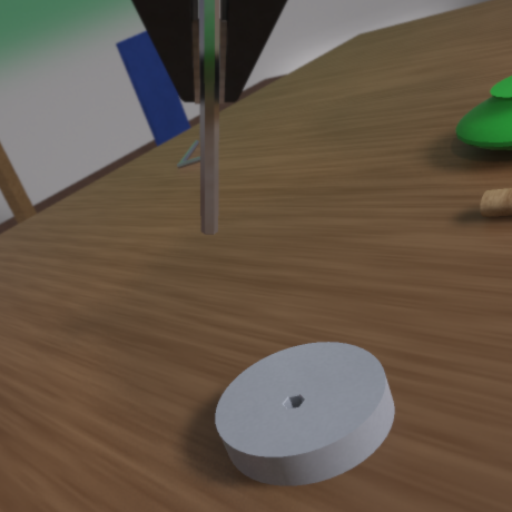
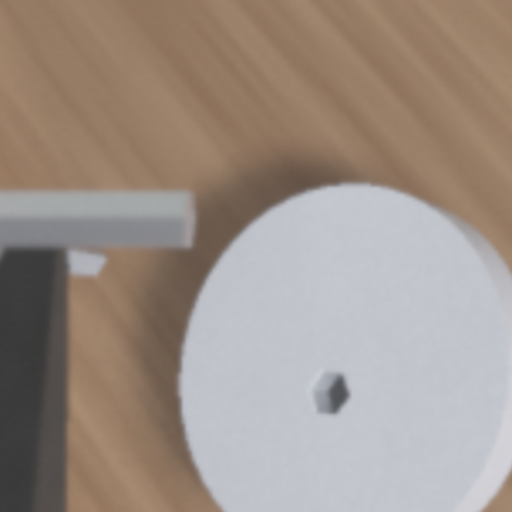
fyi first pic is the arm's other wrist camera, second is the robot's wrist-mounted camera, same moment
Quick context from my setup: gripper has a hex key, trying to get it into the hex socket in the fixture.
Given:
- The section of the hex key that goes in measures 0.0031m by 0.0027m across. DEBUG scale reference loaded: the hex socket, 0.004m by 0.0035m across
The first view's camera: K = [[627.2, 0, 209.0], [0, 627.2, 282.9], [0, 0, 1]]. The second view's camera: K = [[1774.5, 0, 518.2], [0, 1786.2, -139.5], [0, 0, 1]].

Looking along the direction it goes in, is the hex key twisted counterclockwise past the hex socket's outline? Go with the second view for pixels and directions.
Yes.
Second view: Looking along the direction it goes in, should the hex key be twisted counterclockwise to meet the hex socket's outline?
No.
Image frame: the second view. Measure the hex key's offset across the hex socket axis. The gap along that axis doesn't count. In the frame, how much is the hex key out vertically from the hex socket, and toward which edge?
7.8 mm, toward the top edge
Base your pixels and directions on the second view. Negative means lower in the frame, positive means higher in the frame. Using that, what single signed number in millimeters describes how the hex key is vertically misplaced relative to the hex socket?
+7.8 mm
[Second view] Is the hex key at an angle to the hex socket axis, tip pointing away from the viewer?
Yes
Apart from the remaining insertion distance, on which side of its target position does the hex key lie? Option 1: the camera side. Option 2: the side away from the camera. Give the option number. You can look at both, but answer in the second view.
2
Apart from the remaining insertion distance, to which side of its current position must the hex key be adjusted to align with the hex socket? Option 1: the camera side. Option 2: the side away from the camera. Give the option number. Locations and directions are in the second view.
1
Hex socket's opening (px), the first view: [293, 401]
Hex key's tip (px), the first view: [209, 232]
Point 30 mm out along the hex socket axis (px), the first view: [240, 261]
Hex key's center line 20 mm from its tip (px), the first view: [209, 119]
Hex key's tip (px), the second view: [87, 257]
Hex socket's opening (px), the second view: [328, 392]
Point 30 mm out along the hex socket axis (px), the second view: [152, 375]
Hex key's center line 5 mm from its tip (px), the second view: [71, 254]
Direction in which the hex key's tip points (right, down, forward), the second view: [0.00, 0.26, 0.97]
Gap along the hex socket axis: 33.7 mm
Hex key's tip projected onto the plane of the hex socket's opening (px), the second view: [292, 297]
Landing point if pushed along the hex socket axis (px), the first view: [268, 382]
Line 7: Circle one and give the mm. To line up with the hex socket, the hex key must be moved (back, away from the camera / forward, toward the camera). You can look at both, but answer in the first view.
Forward, toward the camera, 8.9 mm
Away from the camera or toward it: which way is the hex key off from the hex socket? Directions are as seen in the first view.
away
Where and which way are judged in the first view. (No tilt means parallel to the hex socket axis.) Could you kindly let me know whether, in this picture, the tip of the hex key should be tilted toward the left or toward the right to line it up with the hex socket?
The tip should be tilted toward the right.
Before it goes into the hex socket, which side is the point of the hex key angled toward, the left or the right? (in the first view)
It's angled toward the left.
